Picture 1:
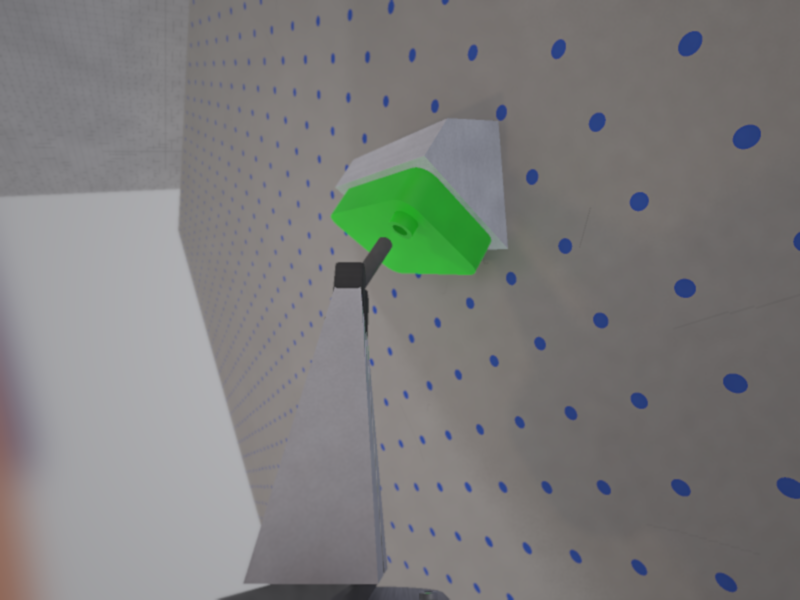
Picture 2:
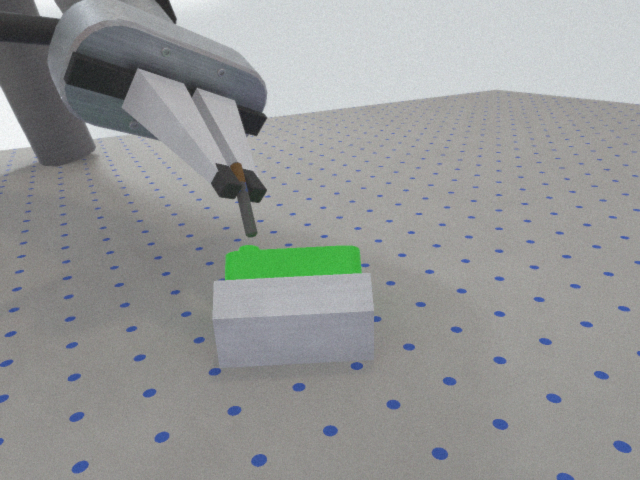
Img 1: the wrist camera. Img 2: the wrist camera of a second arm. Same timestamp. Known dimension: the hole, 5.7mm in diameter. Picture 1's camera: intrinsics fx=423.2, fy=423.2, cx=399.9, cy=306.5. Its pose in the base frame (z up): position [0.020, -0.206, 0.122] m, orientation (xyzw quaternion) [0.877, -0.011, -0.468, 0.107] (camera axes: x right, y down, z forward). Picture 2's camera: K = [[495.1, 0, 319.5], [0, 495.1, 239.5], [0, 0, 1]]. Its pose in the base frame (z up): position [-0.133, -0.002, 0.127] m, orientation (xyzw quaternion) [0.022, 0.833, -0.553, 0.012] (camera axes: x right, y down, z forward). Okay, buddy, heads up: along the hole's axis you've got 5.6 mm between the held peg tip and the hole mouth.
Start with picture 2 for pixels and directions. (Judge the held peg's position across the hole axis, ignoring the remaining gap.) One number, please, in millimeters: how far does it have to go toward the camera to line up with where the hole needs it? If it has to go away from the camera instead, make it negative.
-1.7 mm

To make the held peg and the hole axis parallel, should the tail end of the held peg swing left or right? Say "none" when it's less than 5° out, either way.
right

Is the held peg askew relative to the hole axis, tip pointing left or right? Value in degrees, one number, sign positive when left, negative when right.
-12.6

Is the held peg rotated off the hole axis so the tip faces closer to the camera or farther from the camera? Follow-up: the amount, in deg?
5.9° farther

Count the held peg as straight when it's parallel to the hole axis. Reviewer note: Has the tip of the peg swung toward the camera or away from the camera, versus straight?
The tip has swung 5.9° away from the camera.

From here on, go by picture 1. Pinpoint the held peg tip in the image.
[386, 241]

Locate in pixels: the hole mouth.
[399, 230]

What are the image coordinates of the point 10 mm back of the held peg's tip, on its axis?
[372, 261]

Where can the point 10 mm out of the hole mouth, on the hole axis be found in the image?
[385, 254]

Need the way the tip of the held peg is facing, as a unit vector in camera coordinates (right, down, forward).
[0.44, -0.76, 0.47]

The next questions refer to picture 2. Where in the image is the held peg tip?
[252, 236]

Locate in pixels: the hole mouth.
[249, 249]

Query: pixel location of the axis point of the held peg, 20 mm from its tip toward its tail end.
[242, 195]

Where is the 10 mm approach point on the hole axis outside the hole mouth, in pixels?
[249, 228]

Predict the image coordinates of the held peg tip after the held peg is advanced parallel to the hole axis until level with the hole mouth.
[252, 247]

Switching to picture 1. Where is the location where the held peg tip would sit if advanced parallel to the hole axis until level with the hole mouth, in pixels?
[394, 228]
